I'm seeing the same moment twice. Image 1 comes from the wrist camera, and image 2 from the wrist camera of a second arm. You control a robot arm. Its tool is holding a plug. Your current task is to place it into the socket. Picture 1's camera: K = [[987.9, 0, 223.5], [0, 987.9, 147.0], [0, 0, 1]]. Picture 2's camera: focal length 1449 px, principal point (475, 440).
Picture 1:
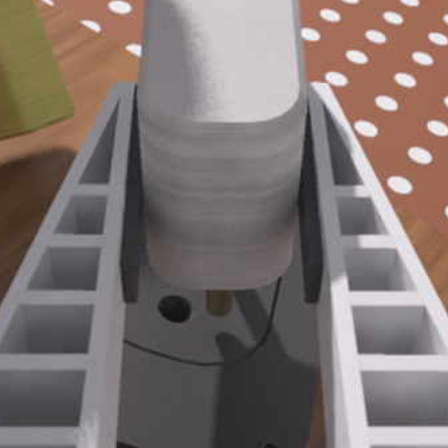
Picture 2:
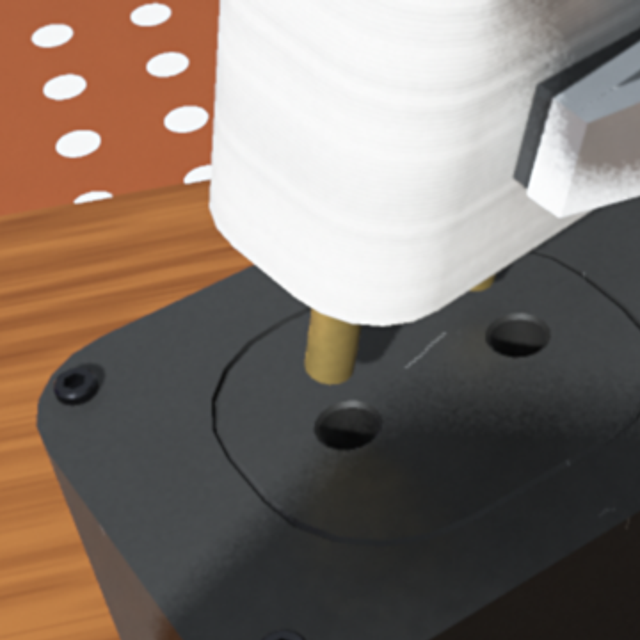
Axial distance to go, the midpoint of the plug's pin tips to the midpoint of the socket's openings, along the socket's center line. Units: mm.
3.9 mm
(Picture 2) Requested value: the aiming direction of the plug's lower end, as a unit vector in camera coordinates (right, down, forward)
[-0.18, 0.64, 0.75]
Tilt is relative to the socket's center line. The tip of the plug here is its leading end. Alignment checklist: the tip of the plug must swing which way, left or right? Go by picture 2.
right
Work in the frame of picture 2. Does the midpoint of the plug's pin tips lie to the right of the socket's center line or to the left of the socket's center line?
left
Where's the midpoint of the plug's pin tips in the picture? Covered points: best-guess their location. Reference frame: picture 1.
(218, 262)
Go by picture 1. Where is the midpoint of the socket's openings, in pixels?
(188, 270)
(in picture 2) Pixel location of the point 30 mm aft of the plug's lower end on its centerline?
(457, 48)
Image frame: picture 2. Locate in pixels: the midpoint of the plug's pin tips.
(403, 322)
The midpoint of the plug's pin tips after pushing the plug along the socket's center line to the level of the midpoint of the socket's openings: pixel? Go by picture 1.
(214, 277)
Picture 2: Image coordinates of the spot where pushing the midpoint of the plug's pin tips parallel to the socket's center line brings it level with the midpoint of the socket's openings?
(406, 352)
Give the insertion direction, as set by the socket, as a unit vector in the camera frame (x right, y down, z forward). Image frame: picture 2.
[0.05, 0.69, 0.73]
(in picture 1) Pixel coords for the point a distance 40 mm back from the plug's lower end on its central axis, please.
(221, 88)
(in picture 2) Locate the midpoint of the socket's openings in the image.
(435, 379)
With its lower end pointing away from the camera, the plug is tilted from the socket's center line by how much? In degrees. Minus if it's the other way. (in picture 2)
+4.5
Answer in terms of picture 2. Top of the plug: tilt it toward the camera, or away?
Away
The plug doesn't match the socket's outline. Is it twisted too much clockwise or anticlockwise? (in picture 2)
anticlockwise
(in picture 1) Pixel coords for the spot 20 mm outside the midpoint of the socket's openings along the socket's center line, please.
(212, 185)
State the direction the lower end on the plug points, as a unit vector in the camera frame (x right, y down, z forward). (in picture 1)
[-0.01, 0.71, 0.71]
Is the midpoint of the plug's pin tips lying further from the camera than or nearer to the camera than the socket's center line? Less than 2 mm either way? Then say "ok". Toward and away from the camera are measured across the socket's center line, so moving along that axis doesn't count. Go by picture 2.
further
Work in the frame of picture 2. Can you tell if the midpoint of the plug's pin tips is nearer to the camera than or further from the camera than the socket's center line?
further
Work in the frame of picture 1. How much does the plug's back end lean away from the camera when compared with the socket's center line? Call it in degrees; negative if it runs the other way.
-9.0
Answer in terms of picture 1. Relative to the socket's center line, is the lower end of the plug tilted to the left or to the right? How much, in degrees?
right, 10.2°
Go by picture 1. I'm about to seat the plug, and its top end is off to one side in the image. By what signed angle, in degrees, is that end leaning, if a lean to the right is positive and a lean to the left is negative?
-10.2°
